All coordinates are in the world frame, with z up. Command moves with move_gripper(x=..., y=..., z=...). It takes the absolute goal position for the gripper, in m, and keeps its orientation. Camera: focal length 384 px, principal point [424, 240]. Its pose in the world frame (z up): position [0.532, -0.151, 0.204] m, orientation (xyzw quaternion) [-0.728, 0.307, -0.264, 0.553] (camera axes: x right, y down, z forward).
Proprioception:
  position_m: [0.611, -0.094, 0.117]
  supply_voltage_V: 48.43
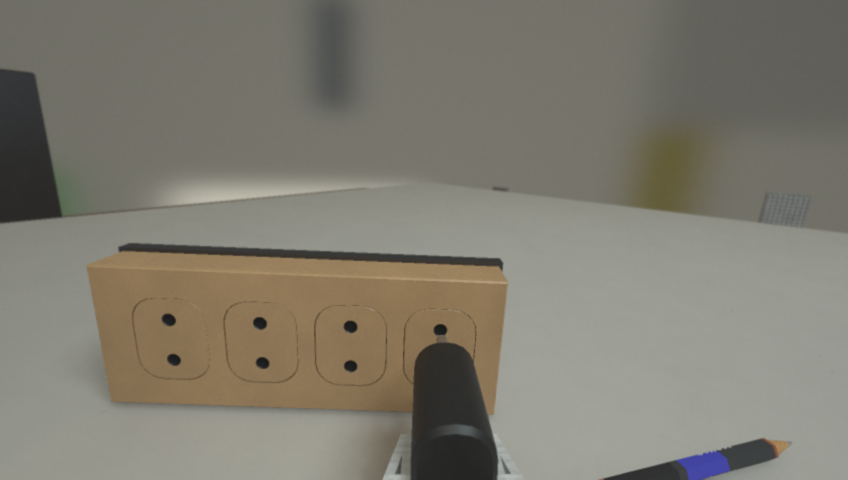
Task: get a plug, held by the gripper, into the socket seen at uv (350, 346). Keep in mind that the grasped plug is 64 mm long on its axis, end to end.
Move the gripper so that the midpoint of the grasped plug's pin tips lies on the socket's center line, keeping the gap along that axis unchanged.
move_gripper(x=0.585, y=-0.065, z=0.116)
